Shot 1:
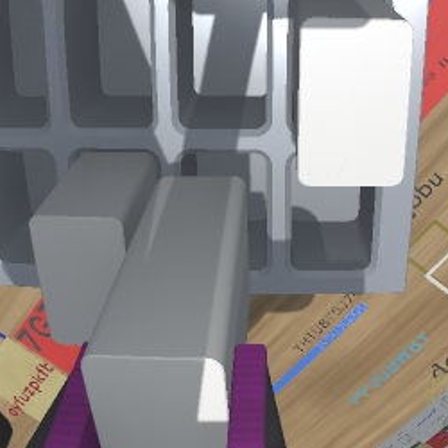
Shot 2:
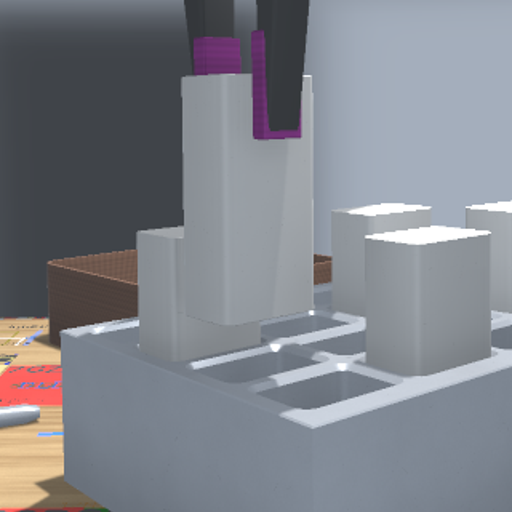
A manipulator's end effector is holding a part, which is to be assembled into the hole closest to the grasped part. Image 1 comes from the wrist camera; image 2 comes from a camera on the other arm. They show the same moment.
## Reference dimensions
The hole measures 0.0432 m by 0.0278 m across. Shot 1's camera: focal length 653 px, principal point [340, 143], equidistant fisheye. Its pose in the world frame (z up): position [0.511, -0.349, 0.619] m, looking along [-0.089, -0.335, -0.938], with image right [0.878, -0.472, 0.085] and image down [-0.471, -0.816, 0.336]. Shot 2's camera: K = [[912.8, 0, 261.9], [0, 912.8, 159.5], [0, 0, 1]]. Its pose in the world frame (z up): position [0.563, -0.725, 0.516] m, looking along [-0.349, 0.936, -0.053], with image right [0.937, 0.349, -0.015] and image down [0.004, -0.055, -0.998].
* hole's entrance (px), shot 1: [224, 216]
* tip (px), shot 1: [204, 240]
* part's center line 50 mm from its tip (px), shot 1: [183, 336]
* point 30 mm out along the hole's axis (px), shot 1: [216, 262]
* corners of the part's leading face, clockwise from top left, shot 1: [156, 176], [245, 175], [250, 298], [168, 297]
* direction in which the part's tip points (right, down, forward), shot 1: [-0.08, -0.33, 0.94]
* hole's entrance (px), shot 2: [258, 362]
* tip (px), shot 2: [250, 312]
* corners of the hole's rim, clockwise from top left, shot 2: [186, 365], [279, 344], [328, 359], [233, 382]
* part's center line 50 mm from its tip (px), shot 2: [248, 175]
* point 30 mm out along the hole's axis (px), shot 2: [256, 279]
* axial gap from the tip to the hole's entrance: 17 mm
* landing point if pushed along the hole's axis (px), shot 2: [251, 359]
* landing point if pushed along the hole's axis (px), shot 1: [210, 215]
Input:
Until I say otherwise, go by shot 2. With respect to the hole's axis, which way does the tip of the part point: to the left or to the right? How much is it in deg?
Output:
0°
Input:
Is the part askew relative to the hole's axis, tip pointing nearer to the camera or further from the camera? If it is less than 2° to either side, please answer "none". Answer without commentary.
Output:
none
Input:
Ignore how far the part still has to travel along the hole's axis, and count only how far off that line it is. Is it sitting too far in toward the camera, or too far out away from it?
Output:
Too far out away from it
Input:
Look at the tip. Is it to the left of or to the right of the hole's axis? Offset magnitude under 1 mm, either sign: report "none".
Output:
left
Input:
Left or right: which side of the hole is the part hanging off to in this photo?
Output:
left
